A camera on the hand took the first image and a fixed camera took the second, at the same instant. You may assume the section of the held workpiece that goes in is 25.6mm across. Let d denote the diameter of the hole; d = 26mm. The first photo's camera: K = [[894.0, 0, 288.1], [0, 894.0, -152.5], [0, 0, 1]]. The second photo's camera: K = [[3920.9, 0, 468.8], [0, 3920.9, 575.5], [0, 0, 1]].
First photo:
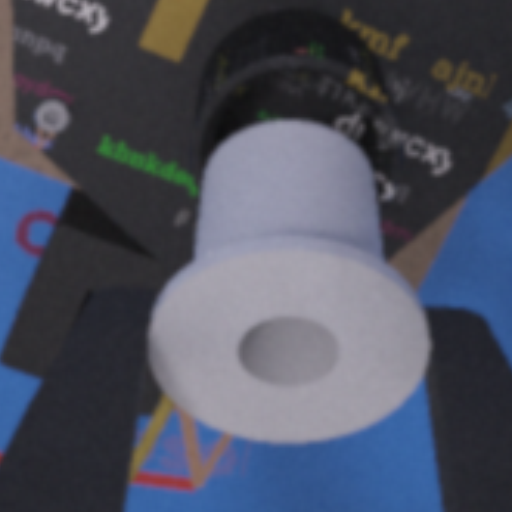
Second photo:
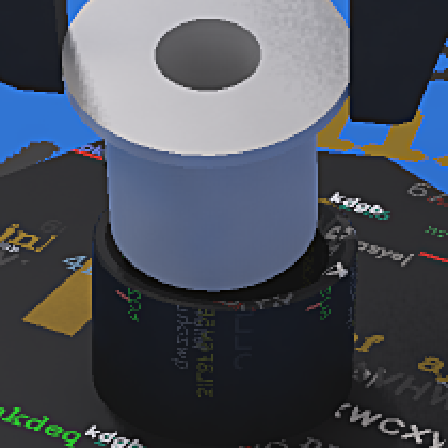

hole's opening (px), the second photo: (225, 237)
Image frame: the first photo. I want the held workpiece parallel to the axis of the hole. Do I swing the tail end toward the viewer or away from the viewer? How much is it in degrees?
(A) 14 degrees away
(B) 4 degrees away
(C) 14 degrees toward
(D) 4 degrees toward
C
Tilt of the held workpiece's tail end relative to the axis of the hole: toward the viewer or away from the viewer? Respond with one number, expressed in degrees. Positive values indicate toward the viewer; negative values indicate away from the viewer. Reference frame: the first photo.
-14
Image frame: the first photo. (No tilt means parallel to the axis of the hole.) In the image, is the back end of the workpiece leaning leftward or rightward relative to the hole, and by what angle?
Leftward, 2°
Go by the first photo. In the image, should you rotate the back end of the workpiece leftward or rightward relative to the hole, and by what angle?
Rightward, 2°
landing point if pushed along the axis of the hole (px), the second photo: (213, 247)
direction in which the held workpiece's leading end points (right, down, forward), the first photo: [0.00, -0.41, 0.91]
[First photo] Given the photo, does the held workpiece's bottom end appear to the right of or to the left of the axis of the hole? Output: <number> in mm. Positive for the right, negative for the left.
-1.5
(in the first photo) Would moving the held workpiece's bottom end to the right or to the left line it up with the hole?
right
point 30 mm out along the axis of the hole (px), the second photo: (230, 22)
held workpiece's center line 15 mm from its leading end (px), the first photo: (288, 272)
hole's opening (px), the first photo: (296, 157)
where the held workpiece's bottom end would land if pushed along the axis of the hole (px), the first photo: (287, 172)
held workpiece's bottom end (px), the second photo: (214, 216)
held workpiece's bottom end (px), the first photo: (288, 188)
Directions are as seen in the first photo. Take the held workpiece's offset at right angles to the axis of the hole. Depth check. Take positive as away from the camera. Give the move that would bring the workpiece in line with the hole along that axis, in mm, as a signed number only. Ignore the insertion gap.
-2.5
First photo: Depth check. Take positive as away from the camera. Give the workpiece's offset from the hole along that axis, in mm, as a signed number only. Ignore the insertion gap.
+2.5
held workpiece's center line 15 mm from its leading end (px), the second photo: (210, 127)
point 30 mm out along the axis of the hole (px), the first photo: (305, 285)
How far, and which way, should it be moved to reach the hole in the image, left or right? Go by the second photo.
1.5 mm right
